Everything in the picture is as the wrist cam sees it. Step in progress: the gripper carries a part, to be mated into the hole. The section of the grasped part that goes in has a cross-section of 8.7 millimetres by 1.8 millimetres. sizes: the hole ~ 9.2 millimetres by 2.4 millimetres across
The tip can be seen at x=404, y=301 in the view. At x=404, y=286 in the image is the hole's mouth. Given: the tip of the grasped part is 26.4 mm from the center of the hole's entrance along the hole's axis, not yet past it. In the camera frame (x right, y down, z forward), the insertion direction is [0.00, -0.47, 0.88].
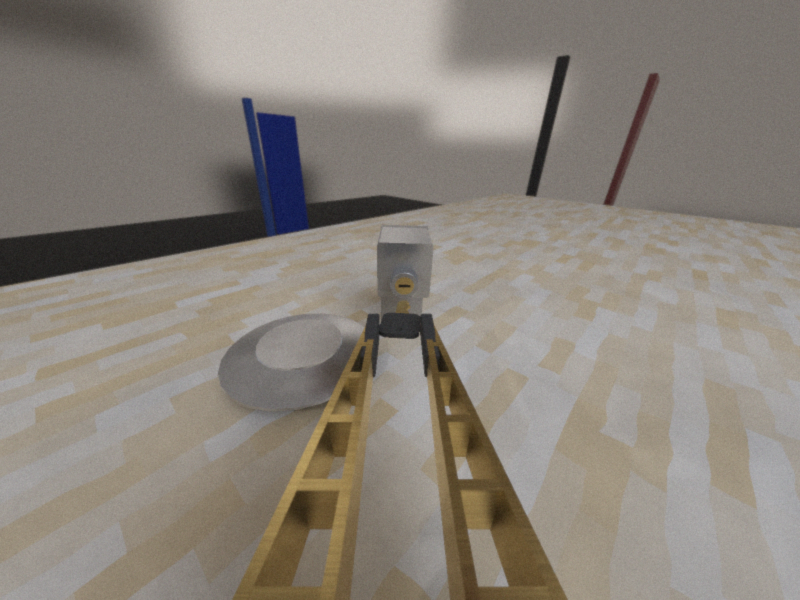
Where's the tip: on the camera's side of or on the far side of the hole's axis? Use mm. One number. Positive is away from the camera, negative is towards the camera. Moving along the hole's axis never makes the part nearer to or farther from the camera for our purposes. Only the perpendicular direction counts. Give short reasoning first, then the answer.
Tip at x=404, y=301, hole at x=404, y=286
Gap along the axis ≈ 26.4 mm
Pushed straight in, it lands at x=404, y=285
Its miss has a component of 0.9 px towards the camera
Scale that way ≈ 1.19 px/mm
Offset = 0.9 / 1.19 = 0.8 mm
Final answer: -0.8
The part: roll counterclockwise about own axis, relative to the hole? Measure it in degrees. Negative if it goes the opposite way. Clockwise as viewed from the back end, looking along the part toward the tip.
2
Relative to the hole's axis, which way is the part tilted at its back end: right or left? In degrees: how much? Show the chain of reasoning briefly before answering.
Tip at x=404, y=301
30 mm back along its center line: x=400, y=325
If it were straight, that would be at x=405, y=325
The difference has a component of 5.2 px left
At about 1.71 px/mm, that's 5.2 / 1.71 = 3.0 mm
Its back end leans asin(3.0 / 30) = 6° that way, so its tip points right
Final answer: 6° left
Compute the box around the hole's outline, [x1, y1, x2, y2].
[398, 284, 410, 287]
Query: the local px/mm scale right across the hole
1.3
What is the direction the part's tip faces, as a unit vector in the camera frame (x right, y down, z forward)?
[0.10, -0.46, 0.88]
